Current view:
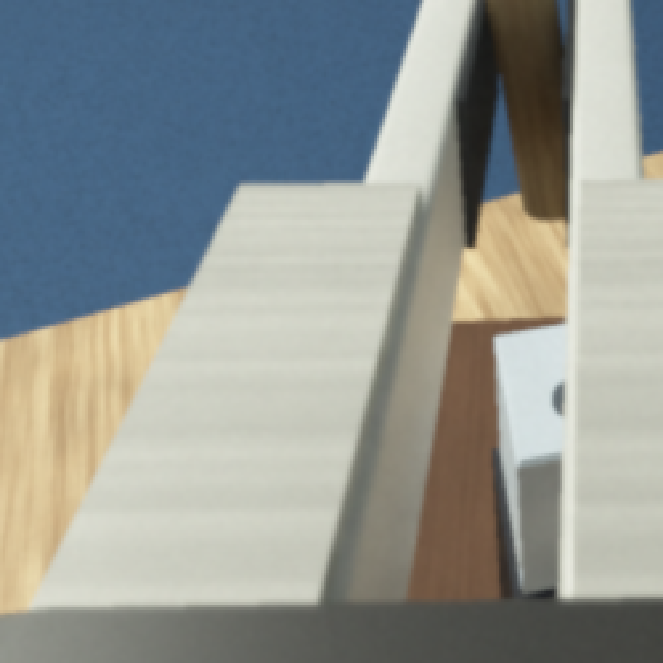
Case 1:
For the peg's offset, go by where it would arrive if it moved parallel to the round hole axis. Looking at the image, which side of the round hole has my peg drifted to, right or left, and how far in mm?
Left, 3.4 mm
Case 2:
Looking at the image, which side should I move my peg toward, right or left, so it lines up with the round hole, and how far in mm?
Right, 3.4 mm
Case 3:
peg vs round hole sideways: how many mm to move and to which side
3.4 mm, right
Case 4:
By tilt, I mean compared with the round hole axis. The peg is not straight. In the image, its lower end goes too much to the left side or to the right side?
right
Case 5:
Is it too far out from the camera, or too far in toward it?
Too far in toward the camera, 18.6 mm.
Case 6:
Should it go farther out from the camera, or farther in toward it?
Farther out from the camera, 18.6 mm.
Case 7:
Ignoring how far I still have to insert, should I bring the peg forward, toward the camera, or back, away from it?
I should bring it back.
